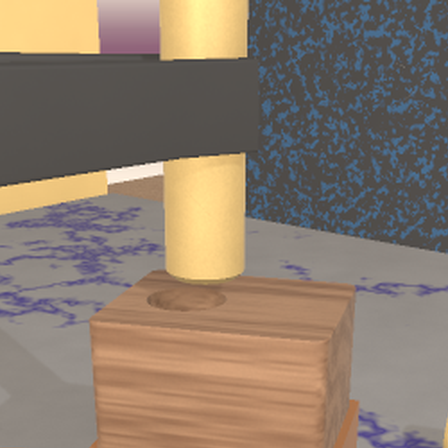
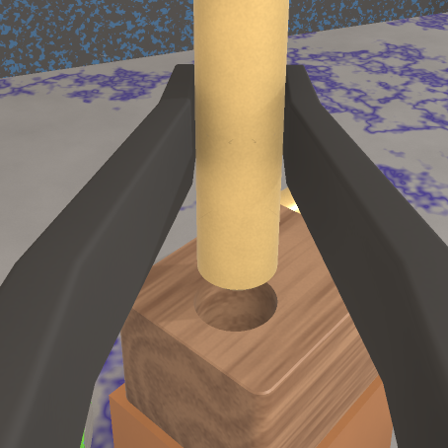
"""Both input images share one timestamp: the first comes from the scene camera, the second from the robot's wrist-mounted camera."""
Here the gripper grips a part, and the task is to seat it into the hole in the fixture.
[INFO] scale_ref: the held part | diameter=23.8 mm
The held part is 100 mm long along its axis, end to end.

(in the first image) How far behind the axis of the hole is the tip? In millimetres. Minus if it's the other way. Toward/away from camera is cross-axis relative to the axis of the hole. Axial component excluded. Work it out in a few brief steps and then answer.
The first image: tip at (205, 275), hole at (186, 299)
The second image: tip at (237, 267), hole at (235, 300)
Let g be the gap along the axis, d the offset away from the first image's camera, and s the offset to the right in the first image
s ≈ 5.8 mm
In the first image it looks 7.1 mm out along the axis: 0.96 g + 0.29 d = 7.1
In the second image it looks 0.5 mm across the axis (right is positive): -0.91 d + 0.41 s = 0.5
Solving: g = 6.8 mm, d = 2.1 mm
=> 2.1
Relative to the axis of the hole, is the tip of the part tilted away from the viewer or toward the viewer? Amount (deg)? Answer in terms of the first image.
Away, 1 deg
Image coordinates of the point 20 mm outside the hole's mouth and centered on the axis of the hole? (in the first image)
(185, 233)
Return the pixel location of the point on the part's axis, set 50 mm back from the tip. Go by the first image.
(204, 101)
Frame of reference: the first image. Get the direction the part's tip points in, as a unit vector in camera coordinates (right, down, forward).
[-0.01, 0.90, 0.43]
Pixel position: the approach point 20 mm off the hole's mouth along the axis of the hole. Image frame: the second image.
(235, 244)
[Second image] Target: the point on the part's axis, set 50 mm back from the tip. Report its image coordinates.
(239, 116)
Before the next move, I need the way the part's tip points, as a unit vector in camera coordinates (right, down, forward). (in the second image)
[-0.01, 0.92, 0.39]
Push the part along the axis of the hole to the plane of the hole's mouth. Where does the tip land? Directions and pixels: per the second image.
(237, 286)
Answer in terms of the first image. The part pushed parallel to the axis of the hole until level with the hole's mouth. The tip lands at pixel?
(205, 296)
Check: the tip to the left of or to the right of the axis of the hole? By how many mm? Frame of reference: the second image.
Right, 0.5 mm
